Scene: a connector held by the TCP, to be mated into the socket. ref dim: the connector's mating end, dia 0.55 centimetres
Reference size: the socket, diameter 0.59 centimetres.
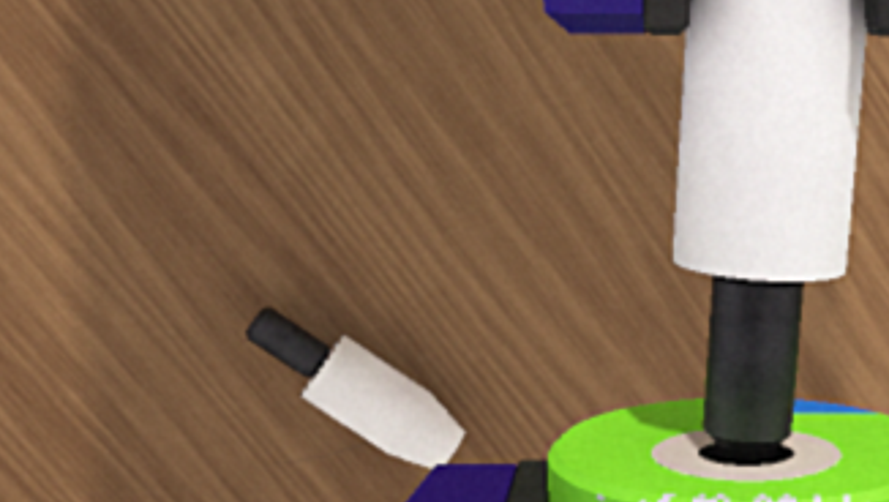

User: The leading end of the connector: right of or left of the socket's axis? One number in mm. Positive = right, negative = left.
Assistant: 0.0

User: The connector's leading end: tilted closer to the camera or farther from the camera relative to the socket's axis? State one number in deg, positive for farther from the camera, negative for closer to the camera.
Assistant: 0

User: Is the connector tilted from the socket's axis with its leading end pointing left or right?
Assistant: Left

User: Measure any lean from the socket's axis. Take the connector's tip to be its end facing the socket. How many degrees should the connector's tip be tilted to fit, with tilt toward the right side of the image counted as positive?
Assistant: 3°

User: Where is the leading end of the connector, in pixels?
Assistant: [746, 442]

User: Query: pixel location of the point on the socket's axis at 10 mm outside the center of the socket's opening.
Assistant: [747, 292]

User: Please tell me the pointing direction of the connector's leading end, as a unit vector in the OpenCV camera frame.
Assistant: [-0.07, 0.96, 0.25]

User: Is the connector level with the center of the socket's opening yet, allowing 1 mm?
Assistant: Yes

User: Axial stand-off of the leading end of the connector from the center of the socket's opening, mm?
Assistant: 0.6 mm

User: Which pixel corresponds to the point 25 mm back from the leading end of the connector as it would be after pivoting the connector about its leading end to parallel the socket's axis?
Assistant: [750, 21]

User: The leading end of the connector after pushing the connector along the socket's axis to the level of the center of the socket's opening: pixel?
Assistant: [746, 452]
